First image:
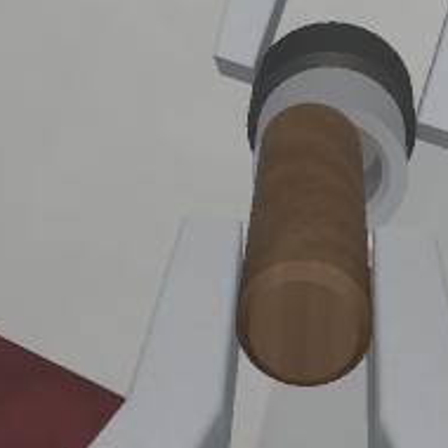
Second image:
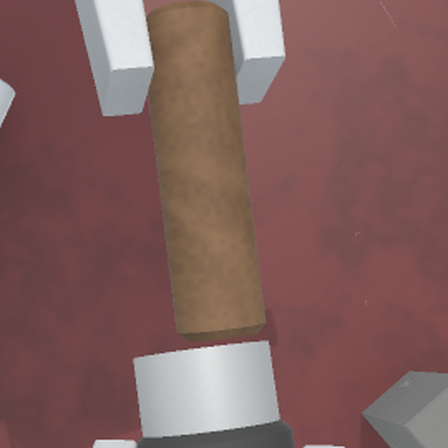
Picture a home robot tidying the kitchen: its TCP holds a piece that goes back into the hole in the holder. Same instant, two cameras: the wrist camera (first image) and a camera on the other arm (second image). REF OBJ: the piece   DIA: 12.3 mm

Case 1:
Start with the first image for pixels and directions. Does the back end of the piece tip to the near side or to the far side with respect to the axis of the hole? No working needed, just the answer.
Near side

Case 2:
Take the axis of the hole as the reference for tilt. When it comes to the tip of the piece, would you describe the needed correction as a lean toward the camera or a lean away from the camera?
Toward

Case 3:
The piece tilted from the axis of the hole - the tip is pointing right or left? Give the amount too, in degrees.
1 degree left

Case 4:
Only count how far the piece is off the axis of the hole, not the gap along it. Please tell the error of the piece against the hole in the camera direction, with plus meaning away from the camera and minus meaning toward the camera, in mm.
-4.2 mm

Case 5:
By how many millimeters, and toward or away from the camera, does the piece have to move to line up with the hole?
4.2 mm away from the camera.
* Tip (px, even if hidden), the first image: [311, 147]
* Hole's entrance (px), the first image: [329, 174]
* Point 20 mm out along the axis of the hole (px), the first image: [326, 262]
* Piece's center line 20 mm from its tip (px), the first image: [308, 214]
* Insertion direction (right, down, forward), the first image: [0.10, -0.30, 0.95]
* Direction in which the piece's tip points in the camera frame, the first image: [0.09, -0.20, 0.98]
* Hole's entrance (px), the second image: [200, 350]
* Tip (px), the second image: [222, 336]
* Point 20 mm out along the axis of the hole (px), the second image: [182, 211]
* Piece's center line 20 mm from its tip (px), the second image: [205, 191]
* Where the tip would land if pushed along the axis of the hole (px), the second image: [223, 346]
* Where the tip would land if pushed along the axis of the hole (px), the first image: [311, 142]
